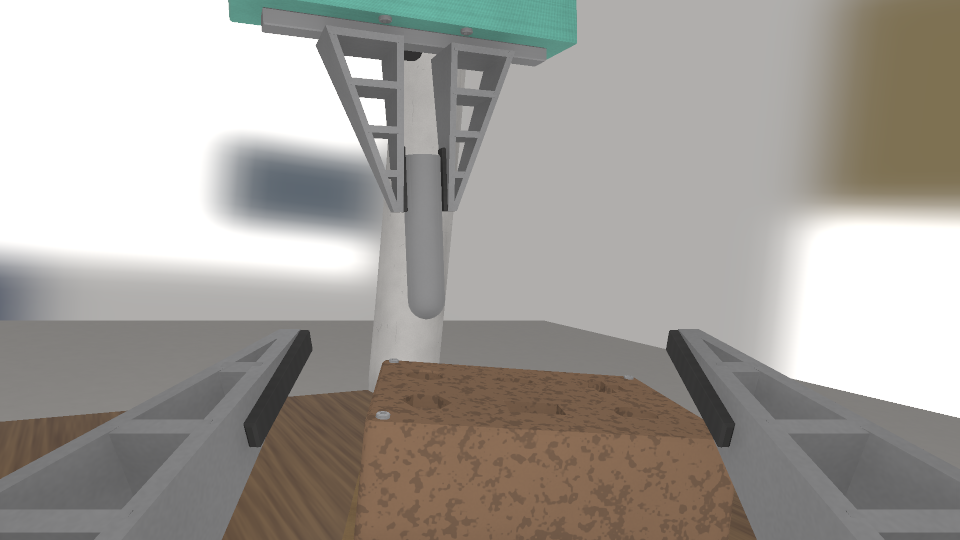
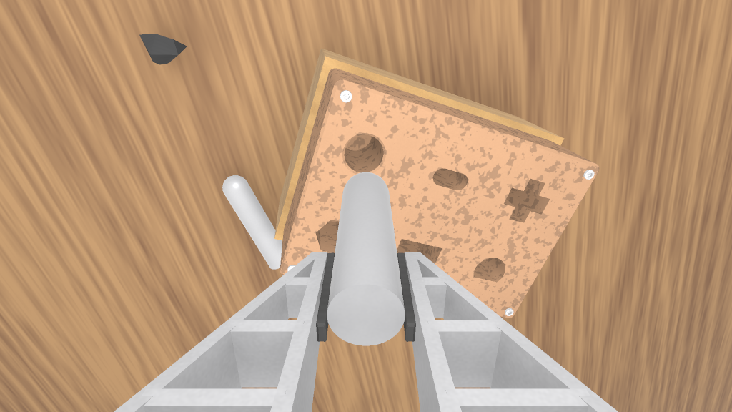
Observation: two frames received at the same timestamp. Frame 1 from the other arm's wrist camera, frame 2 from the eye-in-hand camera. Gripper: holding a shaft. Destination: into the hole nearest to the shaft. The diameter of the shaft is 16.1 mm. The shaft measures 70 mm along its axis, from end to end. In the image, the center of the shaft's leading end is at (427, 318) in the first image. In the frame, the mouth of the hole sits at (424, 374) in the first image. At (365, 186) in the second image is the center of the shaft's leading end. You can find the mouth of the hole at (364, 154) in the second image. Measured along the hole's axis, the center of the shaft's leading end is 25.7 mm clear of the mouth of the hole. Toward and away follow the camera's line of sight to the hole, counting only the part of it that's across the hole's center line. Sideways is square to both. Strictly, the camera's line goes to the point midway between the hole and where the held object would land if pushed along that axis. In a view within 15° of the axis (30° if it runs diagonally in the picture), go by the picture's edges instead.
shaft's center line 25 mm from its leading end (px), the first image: (425, 261)
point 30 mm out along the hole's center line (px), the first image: (431, 308)
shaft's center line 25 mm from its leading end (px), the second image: (365, 217)
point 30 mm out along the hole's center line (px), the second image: (375, 181)
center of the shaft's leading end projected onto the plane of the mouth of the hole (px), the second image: (357, 163)
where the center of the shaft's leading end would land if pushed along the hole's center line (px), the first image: (421, 376)
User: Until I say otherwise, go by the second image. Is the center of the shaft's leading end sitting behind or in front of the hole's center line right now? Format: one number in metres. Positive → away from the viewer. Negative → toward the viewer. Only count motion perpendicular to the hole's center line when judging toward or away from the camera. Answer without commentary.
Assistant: 0.0024
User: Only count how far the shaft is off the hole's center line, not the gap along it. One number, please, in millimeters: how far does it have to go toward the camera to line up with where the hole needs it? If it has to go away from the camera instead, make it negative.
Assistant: +2.4 mm
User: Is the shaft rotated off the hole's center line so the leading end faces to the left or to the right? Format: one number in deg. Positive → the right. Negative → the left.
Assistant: 7
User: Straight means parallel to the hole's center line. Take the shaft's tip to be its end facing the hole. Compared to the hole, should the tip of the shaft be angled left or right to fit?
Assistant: Left.
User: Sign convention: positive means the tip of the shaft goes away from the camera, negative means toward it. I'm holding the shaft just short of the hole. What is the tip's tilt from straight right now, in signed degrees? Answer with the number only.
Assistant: 3
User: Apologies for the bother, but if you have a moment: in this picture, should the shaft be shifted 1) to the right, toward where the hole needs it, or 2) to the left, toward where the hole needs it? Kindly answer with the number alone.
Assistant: 1
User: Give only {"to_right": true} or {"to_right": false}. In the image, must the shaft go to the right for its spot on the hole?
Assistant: {"to_right": true}
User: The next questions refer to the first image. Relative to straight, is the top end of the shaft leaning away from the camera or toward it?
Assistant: It leans 3 degrees toward the camera.
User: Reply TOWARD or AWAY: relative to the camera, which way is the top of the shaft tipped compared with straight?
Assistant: TOWARD
